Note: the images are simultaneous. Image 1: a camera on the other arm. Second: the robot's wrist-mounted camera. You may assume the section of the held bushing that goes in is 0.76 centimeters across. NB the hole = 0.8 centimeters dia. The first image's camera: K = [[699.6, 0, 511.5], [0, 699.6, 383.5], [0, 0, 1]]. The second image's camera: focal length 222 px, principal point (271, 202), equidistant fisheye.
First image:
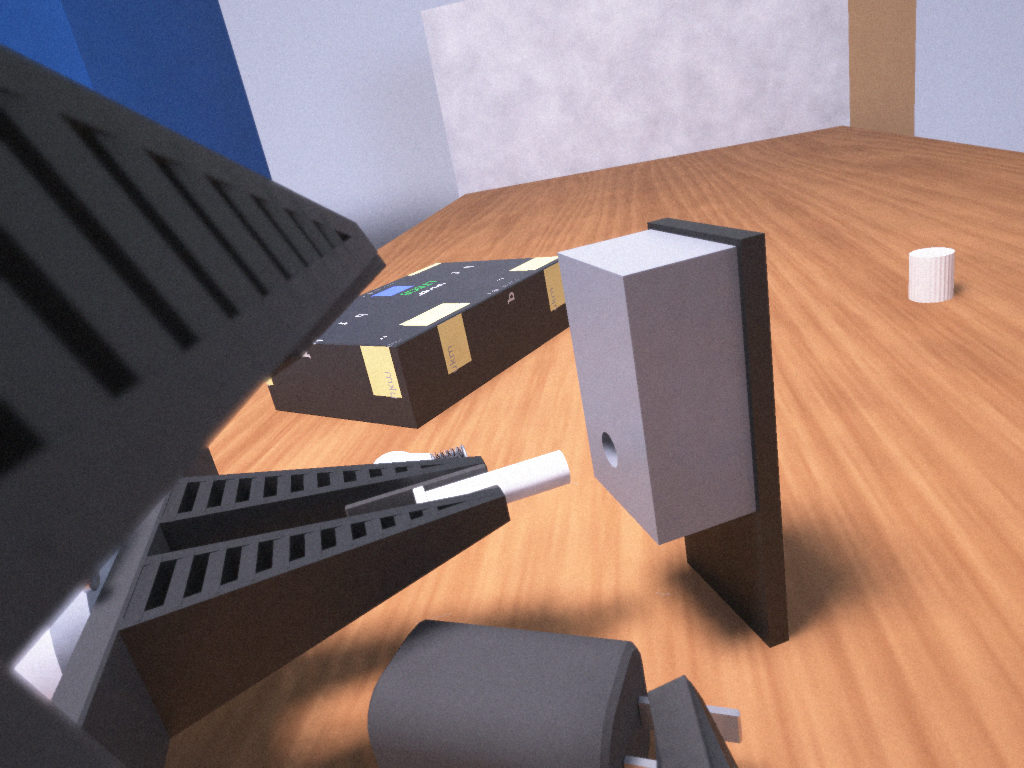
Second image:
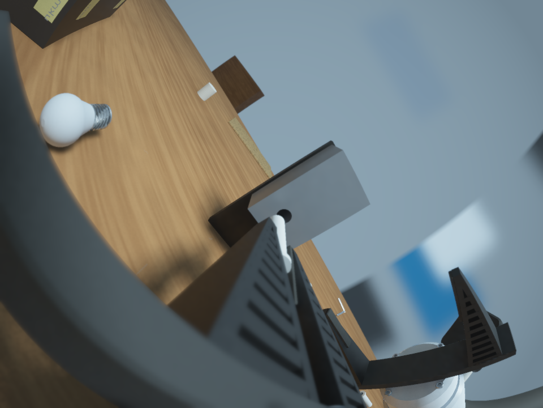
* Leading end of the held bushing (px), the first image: (563, 467)
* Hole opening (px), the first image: (609, 449)
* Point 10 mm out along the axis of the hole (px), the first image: (566, 463)
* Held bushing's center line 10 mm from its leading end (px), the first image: (521, 480)
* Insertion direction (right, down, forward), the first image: [0.94, -0.27, 0.20]
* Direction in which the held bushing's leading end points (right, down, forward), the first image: [0.94, -0.27, 0.20]
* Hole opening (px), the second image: (283, 216)
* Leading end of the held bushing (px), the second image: (276, 222)
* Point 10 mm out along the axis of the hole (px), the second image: (284, 225)
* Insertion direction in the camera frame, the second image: [0.02, -0.36, 0.93]
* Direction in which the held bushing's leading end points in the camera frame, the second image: [0.02, -0.36, 0.93]
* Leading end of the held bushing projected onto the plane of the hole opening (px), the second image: (276, 213)
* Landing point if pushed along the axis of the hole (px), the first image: (605, 454)

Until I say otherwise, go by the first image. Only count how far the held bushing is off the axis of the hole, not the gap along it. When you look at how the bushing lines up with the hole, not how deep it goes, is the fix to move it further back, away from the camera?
No

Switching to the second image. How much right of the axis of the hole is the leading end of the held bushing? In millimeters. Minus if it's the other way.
-3.8

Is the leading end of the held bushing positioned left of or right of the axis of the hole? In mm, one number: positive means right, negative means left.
-3.8

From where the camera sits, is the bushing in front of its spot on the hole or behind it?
in front

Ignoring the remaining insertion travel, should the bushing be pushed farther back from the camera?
Yes.
